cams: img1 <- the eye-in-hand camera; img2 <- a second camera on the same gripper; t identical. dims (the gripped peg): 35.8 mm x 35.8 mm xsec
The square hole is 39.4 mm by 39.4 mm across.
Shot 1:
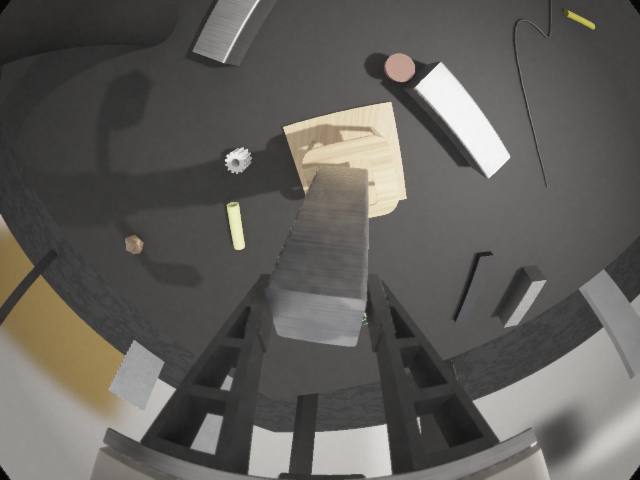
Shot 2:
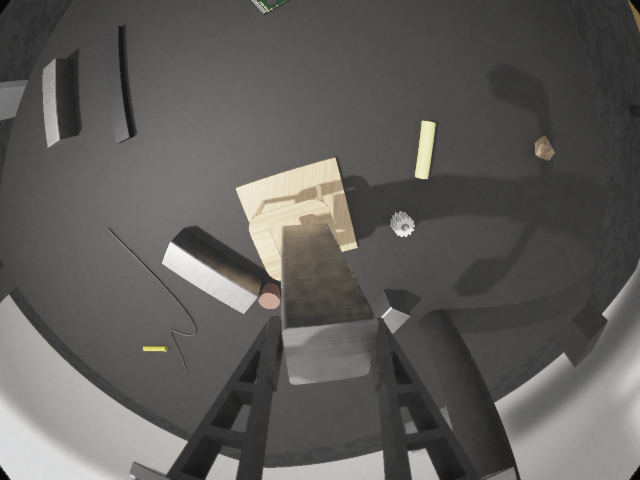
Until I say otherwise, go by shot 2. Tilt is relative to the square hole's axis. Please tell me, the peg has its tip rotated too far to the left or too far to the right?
Too far to the left.
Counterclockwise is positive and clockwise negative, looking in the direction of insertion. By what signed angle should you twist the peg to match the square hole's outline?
+15.3°
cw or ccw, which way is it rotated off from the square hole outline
cw
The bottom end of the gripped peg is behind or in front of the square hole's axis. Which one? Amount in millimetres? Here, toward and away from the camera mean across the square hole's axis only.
behind, 0.3 mm
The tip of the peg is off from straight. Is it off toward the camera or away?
away
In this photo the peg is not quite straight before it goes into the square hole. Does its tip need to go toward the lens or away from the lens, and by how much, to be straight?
Toward the lens, 5.1°
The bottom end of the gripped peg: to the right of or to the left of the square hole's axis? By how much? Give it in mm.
right, 5.5 mm
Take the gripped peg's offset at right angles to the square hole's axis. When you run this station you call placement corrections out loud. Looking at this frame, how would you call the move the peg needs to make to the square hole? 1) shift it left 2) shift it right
1
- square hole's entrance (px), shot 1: x=349, y=186
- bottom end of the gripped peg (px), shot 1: x=342, y=189
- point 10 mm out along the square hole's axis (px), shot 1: x=349, y=191
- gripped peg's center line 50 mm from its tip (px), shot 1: x=334, y=229
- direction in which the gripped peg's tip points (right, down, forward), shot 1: [0.17, -0.63, 0.76]
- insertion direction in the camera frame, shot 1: [0.07, -0.57, 0.82]
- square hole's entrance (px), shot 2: x=298, y=240
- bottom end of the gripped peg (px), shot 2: x=305, y=246
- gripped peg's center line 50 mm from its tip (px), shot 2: x=313, y=279
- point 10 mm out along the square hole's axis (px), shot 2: x=298, y=246
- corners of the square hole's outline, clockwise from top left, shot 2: x=268, y=225, x=315, y=212, x=328, y=254, x=284, y=265
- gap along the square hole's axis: 8.0 mm
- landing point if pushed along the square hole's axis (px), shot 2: x=305, y=241
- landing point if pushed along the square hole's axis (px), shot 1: x=342, y=185
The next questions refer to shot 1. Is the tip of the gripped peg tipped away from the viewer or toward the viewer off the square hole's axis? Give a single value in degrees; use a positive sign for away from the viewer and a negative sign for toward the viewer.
-3.9
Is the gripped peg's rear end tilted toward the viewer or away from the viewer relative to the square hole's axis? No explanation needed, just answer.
away
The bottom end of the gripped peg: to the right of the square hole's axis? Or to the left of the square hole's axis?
left
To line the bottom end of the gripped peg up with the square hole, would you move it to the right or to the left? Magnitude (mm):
right, 5.4 mm
